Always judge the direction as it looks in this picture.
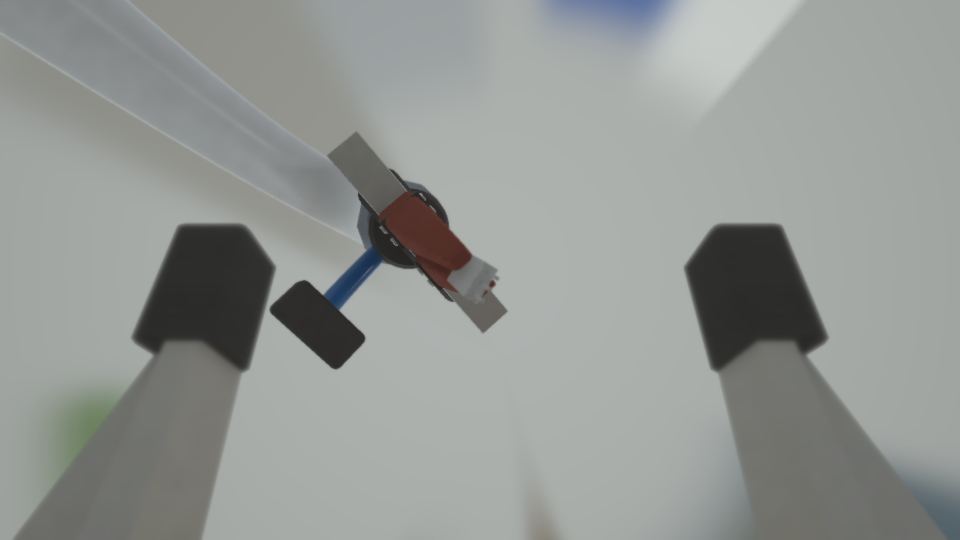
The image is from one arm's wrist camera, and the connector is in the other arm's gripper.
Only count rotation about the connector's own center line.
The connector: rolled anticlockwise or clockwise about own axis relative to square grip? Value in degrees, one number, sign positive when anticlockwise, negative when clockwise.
17.4
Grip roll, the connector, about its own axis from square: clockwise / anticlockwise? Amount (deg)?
17.4° anticlockwise
